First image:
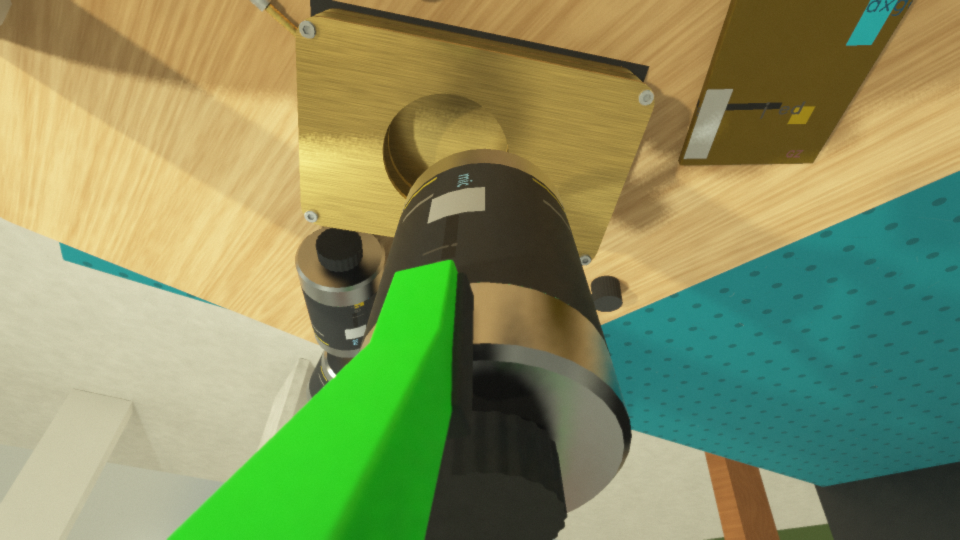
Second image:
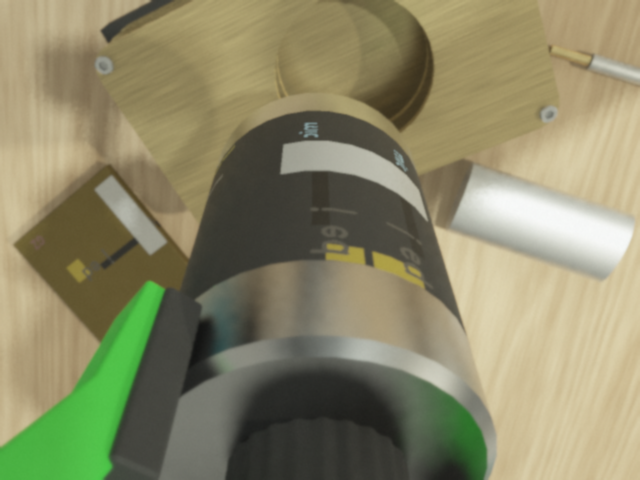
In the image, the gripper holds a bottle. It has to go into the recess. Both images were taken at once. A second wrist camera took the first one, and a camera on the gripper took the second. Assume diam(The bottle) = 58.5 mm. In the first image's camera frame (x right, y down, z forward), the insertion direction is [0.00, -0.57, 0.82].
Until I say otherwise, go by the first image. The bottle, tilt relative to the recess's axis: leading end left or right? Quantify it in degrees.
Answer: 0°
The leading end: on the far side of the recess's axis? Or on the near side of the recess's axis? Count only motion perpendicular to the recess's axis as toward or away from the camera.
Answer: Near side
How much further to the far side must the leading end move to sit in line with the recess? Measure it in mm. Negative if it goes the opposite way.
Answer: +2
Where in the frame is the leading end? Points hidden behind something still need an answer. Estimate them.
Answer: (483, 224)
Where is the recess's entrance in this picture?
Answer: (445, 158)
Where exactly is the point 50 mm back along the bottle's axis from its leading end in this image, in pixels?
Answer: (483, 312)
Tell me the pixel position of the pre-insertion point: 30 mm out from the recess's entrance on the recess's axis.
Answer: (441, 185)
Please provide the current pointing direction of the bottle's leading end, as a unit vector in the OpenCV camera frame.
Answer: [0.01, -0.57, 0.82]
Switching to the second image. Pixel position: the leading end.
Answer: (316, 185)
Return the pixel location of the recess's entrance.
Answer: (354, 76)
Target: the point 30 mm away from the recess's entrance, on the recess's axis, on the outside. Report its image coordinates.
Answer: (358, 106)
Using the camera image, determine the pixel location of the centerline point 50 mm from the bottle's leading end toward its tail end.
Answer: (316, 294)
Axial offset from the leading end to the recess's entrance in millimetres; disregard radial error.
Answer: 65 mm
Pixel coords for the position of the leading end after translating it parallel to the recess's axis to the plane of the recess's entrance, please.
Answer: (317, 103)
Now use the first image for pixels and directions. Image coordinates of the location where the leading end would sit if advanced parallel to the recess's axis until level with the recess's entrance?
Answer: (482, 157)
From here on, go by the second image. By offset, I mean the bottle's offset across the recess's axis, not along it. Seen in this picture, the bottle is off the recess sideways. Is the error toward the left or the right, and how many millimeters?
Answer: Toward the left, 15 mm
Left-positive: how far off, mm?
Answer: 15 mm
